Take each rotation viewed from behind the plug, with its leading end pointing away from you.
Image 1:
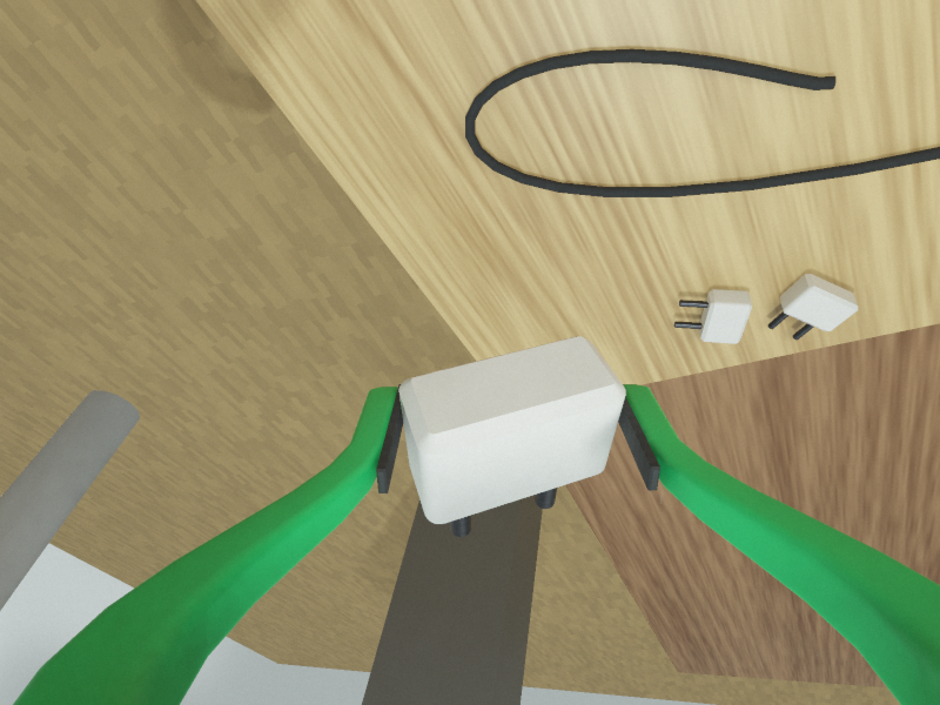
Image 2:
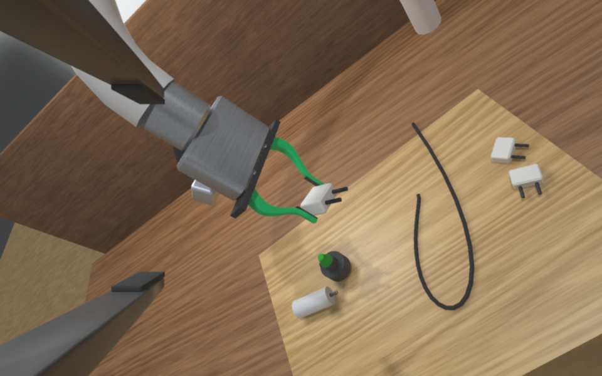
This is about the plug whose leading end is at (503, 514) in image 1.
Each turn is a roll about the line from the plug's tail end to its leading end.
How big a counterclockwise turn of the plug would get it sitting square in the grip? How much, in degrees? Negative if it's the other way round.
-19

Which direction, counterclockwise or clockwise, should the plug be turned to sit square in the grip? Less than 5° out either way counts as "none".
Clockwise

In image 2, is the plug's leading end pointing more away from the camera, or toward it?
Toward

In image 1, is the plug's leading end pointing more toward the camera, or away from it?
Away
